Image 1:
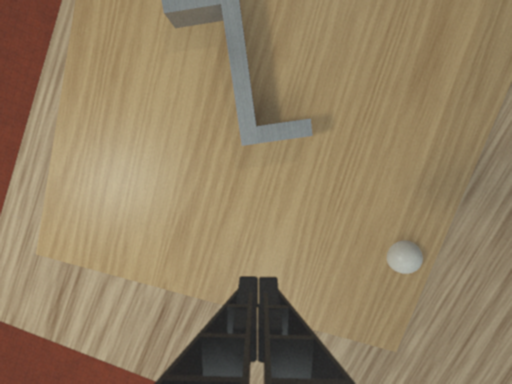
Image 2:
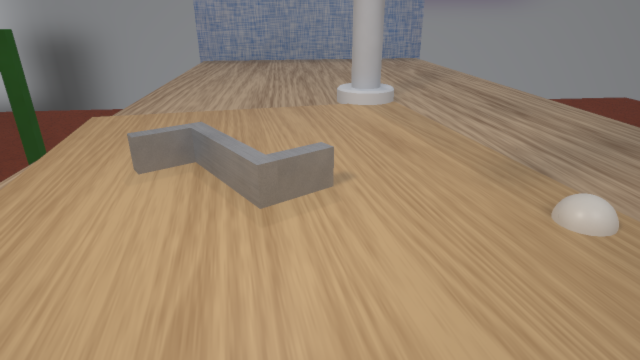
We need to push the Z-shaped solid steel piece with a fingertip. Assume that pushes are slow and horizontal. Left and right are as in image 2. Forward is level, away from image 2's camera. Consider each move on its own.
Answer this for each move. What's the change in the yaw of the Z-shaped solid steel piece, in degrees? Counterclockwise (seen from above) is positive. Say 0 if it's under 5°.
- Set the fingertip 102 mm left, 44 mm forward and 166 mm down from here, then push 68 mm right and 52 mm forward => 31
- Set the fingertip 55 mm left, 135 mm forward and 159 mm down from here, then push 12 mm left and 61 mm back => -18
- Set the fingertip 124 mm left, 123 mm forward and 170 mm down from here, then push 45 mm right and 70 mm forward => -41
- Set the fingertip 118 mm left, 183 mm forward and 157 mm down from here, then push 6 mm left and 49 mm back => 17
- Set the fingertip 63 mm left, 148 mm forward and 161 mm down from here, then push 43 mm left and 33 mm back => 22
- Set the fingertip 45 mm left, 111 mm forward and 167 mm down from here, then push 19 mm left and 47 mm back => -20
